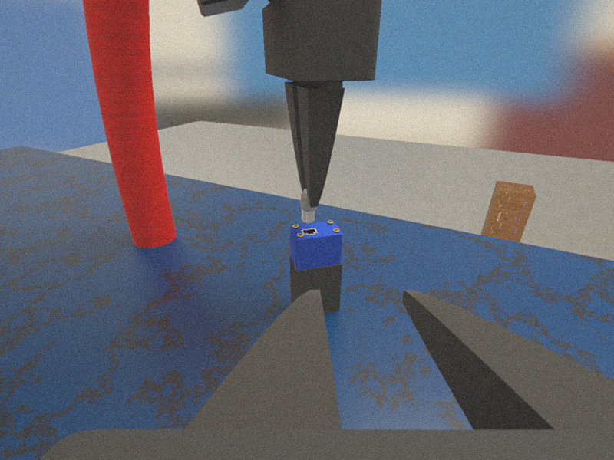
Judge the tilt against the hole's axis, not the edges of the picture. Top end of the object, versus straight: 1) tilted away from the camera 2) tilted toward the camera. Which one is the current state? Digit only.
2
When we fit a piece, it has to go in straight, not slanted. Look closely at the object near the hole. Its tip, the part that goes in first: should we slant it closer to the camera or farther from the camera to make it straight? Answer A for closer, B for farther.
A
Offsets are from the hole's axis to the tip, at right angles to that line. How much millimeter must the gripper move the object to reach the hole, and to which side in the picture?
1.5 mm to the right
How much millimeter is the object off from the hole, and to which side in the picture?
1.5 mm to the left
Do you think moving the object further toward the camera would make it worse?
No
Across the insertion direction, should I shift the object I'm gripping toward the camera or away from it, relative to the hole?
I should shift it toward the camera.
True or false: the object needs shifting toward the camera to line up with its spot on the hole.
True
